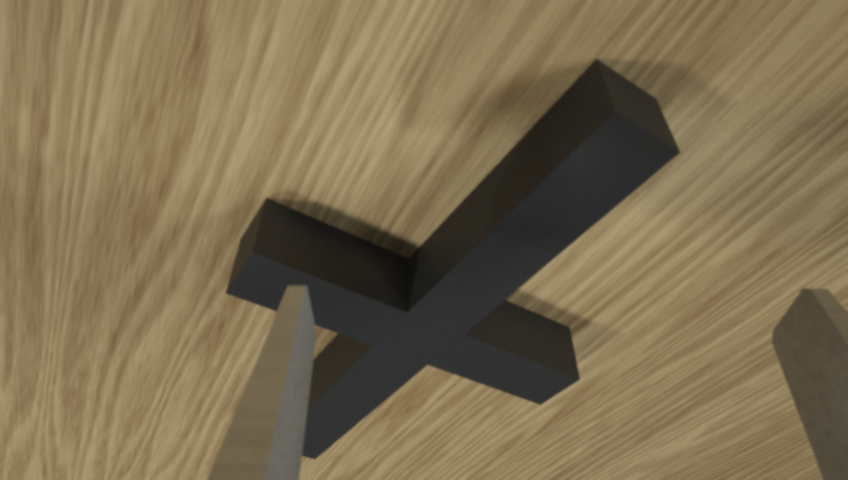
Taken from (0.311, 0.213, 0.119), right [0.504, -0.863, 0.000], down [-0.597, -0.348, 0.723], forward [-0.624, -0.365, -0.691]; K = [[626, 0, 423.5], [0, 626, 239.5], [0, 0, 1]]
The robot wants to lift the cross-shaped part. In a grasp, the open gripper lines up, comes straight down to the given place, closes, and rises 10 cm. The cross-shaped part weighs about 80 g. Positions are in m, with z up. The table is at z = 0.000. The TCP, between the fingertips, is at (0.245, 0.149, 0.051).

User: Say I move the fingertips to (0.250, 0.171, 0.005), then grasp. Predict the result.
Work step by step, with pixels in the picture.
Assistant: Open fingertips: (249, 89) and (651, 92)
Their height above the table: 0.005 m
Way in: a finger hits the cross-shaped part at (665, 141).
Answer: A finger hits the cross-shaped part on the way in.

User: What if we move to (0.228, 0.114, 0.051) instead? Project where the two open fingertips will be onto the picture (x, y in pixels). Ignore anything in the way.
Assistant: (430, 400) and (822, 402)

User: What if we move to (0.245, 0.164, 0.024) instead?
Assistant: (255, 177) and (682, 180)

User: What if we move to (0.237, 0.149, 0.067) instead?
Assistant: (281, 406) and (783, 408)

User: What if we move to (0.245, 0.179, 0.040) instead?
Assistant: (157, 201) and (647, 204)
